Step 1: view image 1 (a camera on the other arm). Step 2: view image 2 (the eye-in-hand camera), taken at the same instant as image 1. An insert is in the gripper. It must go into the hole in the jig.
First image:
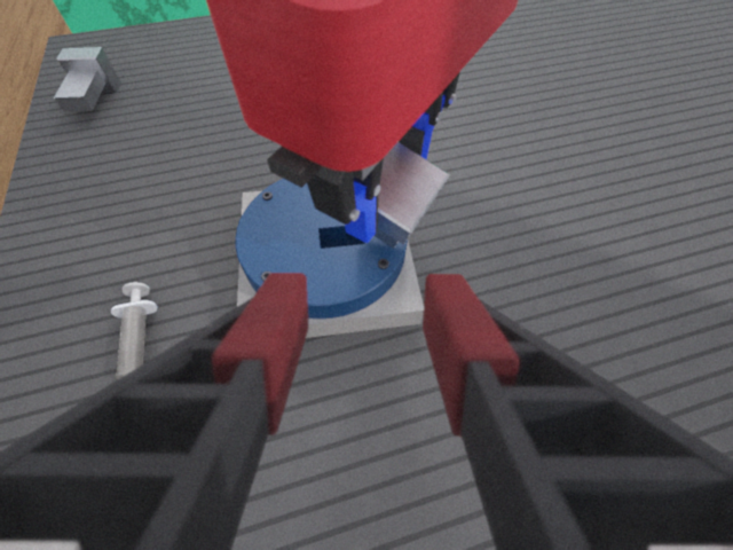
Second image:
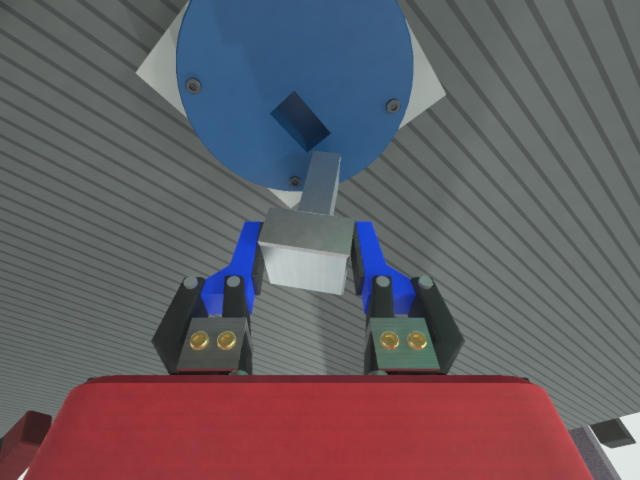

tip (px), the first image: [382, 228]
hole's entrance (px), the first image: [341, 236]
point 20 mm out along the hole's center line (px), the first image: [339, 215]
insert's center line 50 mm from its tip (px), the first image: [394, 192]
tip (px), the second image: [326, 170]
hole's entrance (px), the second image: [301, 123]
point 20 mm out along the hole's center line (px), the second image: [301, 141]
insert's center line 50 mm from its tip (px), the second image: [309, 249]
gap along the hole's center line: 8.7 mm
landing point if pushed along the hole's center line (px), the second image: [325, 162]
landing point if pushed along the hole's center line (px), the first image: [382, 237]

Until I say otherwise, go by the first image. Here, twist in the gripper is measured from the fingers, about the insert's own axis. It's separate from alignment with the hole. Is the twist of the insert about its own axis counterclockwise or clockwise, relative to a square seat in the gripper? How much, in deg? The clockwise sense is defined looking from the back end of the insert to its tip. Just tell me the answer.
counterclockwise, 1 degree

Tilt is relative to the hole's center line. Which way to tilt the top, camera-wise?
Away from the camera.

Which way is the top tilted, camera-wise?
Toward the camera.

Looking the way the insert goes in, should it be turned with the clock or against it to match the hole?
Against it

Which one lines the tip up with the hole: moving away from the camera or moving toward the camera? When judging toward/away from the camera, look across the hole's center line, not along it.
away

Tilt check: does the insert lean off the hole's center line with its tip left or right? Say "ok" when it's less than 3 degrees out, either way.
left

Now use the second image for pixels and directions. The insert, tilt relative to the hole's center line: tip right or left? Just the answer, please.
right

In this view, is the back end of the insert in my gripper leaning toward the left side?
Yes
